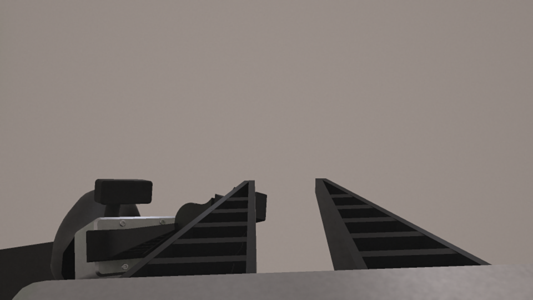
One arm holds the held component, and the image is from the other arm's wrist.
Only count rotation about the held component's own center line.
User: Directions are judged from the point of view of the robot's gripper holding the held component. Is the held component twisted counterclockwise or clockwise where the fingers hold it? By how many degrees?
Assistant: counterclockwise, 12°
